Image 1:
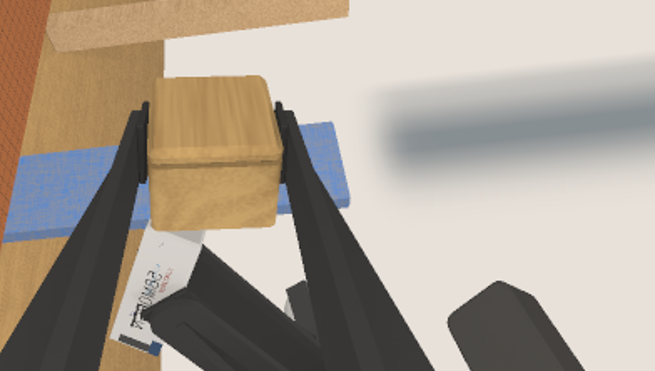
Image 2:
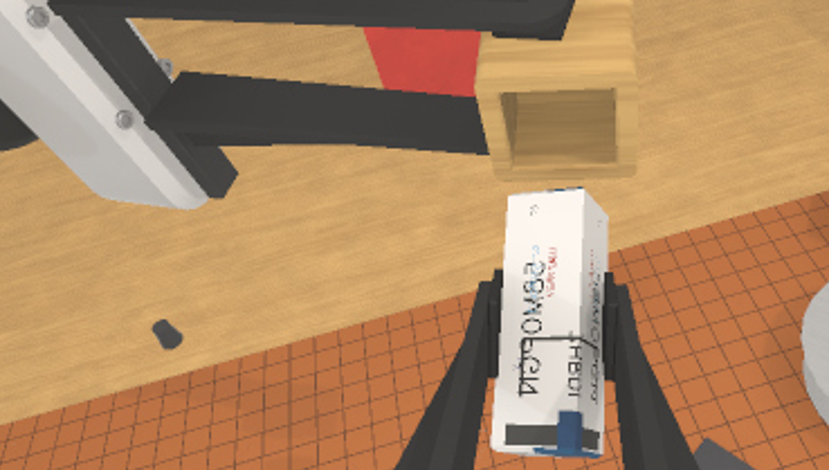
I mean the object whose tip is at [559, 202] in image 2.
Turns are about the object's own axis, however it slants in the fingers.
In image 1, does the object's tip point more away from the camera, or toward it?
toward
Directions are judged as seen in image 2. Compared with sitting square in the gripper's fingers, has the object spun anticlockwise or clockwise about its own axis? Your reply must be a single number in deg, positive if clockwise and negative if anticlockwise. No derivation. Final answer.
-21
